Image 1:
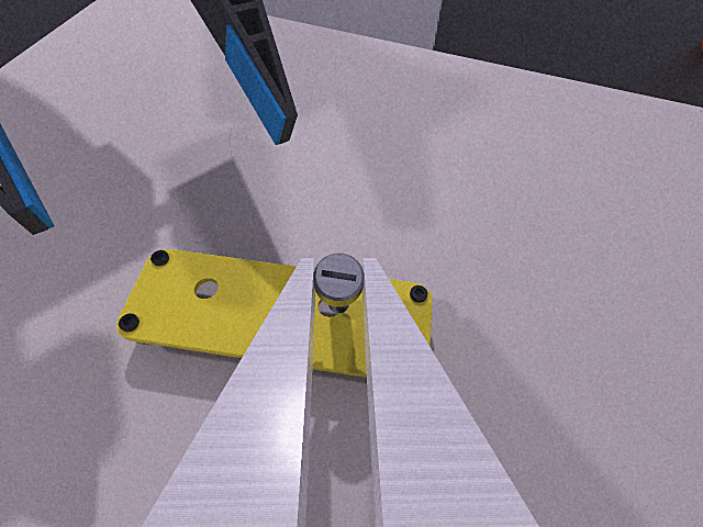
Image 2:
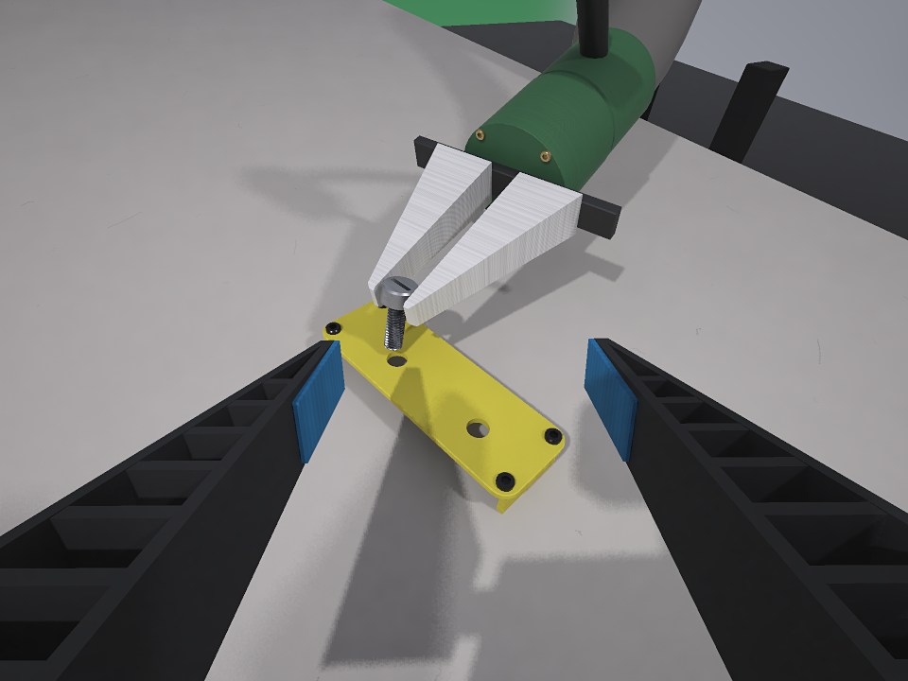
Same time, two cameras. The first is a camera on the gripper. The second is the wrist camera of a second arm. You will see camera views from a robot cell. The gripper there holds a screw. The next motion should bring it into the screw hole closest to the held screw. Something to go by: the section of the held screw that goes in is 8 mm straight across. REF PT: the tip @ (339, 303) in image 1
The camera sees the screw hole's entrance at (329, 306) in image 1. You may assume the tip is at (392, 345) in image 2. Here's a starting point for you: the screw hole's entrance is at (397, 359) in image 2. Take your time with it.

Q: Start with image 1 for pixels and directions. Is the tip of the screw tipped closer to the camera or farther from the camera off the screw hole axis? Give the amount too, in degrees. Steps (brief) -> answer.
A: If it were straight, the screw would be seen about 27° from end-on
It's seen about 16° from end-on
Its rear end leans 27 - 16 = 11° closer to the camera, so its tip points farther from the camera
=> 11° farther
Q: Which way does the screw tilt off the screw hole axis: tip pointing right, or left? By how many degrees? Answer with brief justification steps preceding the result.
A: Tip at (339, 303)
20 mm back along its center line: (338, 286)
If it were straight, that would be at (338, 275)
The difference has a component of 0.2 px right
At about 3.12 px/mm, that's 0.2 / 3.12 = 0.1 mm
Its rear end leans asin(0.1 / 20) = 0° that way
=> 0°
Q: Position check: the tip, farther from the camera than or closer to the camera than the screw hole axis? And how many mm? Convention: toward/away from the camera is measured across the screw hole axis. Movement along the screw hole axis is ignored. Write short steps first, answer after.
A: Image 1: tip at (339, 303), screw hole at (329, 306)
Image 2: tip at (392, 345), screw hole at (397, 359)
Let g be the gap along the axis, d the offset away from image 1's camera, and s the offset to the right in image 1
s ≈ 3.4 mm
In image 1 it looks 0.7 mm out along the axis: 0.45 g + 0.89 d - 0.02 s = 0.7
In image 2 it looks 5.8 mm out along the axis: 0.69 g - 0.58 d + 0.44 s = 5.8
Solving: g = 4.9 mm, d = -1.6 mm
=> 1.6 mm closer
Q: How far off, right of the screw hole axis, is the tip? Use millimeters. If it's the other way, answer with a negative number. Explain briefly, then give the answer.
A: Tip at (339, 303), screw hole at (329, 306)
Gap along the axis ≈ 4.9 mm
Pushed straight in, it lands at (339, 309)
Its miss has a component of 9.2 px right
Scale that way ≈ 2.68 px/mm
Offset = 9.2 / 2.68 = 3.4 mm
=> 3.4
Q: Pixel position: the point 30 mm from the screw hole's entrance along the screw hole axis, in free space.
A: (326, 263)
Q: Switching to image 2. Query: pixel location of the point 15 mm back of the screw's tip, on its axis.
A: (396, 316)
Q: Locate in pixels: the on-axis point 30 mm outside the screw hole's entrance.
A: (396, 306)
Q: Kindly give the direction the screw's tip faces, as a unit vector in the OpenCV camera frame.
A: [-0.18, 0.81, 0.56]
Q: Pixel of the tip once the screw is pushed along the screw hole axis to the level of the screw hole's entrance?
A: (393, 353)
